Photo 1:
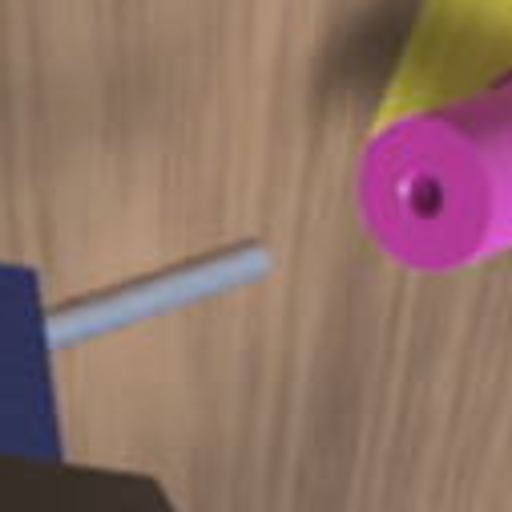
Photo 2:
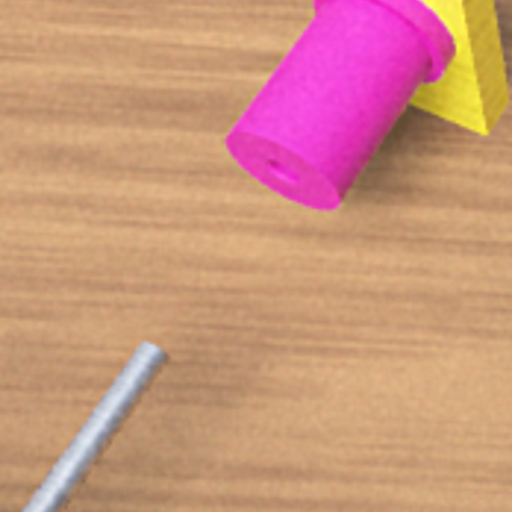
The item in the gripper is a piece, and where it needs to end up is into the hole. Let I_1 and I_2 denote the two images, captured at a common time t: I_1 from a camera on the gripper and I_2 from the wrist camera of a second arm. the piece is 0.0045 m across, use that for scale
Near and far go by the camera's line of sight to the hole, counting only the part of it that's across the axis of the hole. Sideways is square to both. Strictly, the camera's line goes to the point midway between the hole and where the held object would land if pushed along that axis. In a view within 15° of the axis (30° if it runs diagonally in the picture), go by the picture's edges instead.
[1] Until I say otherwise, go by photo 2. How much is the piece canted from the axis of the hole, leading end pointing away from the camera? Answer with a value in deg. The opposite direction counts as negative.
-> 0
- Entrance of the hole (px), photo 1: (422, 195)
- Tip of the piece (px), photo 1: (253, 258)
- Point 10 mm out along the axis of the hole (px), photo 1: (371, 213)
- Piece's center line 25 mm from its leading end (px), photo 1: (92, 314)
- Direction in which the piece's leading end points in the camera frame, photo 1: [0.77, -0.25, 0.58]
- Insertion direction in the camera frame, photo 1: [0.77, -0.26, 0.58]
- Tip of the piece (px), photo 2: (155, 350)
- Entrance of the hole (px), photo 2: (282, 171)
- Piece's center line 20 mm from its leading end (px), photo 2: (66, 477)
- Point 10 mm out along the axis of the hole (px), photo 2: (244, 226)
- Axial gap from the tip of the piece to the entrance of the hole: 31.6 mm
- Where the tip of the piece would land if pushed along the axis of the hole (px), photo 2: (282, 171)
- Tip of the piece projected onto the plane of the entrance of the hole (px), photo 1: (423, 196)
